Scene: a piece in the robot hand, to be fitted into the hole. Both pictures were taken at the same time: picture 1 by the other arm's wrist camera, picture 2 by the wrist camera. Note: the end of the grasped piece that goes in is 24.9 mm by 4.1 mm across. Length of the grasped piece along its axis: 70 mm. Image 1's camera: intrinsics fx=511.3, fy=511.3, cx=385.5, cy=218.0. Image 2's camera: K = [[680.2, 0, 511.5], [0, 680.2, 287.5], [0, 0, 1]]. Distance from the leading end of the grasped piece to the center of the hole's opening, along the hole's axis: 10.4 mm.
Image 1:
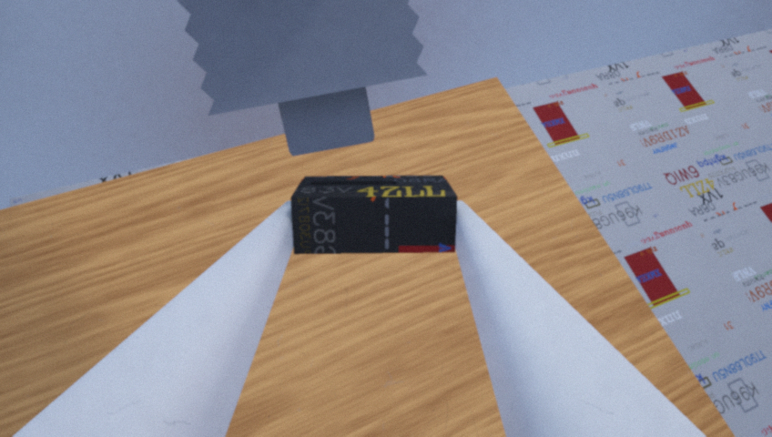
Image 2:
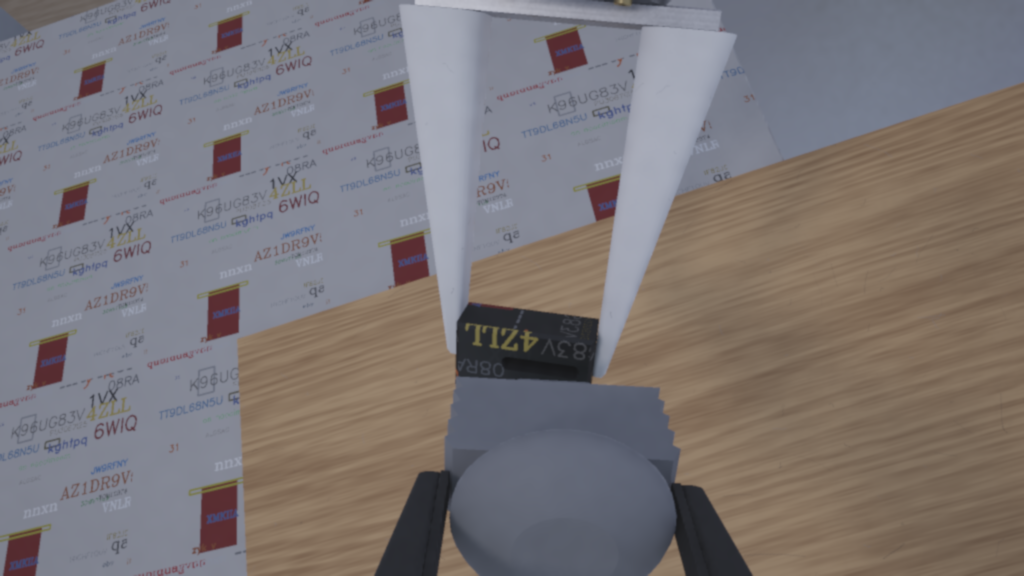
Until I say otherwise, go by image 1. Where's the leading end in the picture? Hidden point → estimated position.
[332, 148]

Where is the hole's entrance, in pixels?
[354, 183]

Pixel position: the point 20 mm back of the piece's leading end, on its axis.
[318, 77]

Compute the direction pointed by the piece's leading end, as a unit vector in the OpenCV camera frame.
[0.18, 0.94, 0.28]

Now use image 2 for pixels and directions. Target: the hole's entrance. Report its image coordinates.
[539, 367]

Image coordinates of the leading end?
[553, 385]

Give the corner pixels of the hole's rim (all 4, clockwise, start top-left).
[501, 356], [579, 367], [577, 379], [501, 368]

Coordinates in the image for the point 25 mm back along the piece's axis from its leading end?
[556, 433]

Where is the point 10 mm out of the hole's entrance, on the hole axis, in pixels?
[534, 383]

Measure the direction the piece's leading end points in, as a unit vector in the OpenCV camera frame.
[0.02, -0.40, 0.92]

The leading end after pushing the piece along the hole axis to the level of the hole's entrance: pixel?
[557, 369]

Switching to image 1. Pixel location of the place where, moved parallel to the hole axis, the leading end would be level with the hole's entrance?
[334, 183]

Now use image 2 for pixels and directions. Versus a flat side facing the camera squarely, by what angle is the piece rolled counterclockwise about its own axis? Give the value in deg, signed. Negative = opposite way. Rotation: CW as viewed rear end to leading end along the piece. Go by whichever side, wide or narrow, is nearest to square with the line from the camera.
-8

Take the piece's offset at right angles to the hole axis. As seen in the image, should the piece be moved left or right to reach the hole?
Left

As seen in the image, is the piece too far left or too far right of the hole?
Too far right

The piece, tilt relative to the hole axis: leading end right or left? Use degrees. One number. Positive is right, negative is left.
-10

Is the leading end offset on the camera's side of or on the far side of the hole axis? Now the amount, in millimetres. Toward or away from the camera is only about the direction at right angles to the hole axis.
1.4 mm to the camera's side

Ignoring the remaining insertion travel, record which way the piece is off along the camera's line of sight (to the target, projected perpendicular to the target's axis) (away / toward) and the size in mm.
Toward, 1.4 mm
